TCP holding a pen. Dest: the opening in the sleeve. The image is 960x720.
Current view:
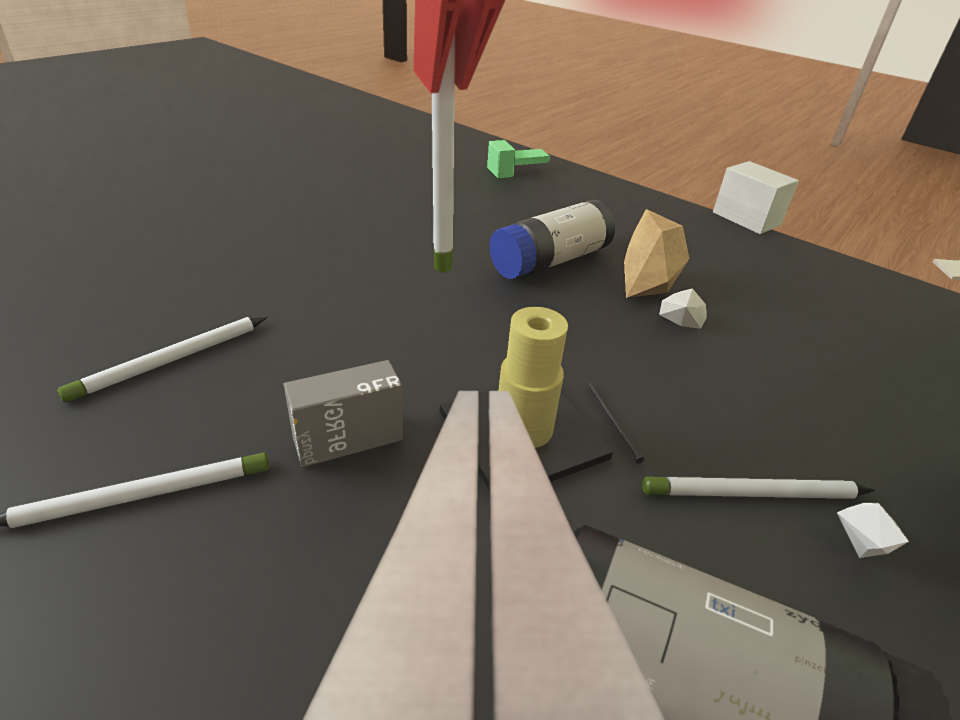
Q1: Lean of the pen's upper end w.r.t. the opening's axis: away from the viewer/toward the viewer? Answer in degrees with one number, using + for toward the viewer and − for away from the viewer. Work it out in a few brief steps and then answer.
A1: Lower end at (443, 268)
50 mm back along its center line: (443, 152)
If it were straight, that would be at (446, 149)
The difference has a component of 3.5 px toward the viewer
At about 1.02 px/mm, that's 3.5 / 1.02 = 3.4 mm
Its upper end leans asin(3.4 / 50) = 4° that way, so its lower end points away from the viewer
So: 4
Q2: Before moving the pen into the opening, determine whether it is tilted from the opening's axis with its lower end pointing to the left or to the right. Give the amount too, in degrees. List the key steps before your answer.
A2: Lower end at (443, 268)
50 mm back along its center line: (443, 152)
If it were straight, that would be at (446, 149)
The difference has a component of 2.7 px to the left
At about 2.75 px/mm, that's 2.7 / 2.75 = 1.0 mm
Its upper end leans asin(1.0 / 50) = 1° that way, so its lower end points to the right
So: 1 deg right
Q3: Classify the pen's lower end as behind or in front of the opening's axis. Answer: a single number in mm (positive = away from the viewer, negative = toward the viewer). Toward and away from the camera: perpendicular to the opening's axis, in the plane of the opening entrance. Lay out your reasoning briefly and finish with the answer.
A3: Lower end at (443, 268), opening at (539, 322)
Gap along the axis ≈ 12.3 mm
Pushed straight in, it lands at (442, 293)
Its miss has a component of 20.5 px away from the viewer
Scale that way ≈ 1.33 px/mm
Offset = 20.5 / 1.33 = 15.4 mm
So: 15.4
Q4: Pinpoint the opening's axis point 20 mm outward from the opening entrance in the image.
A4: (545, 280)
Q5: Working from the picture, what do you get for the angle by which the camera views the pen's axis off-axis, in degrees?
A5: 56
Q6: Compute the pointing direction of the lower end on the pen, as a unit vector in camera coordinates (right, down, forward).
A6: [-0.04, 0.74, 0.67]
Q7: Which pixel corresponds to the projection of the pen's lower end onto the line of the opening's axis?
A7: (543, 297)
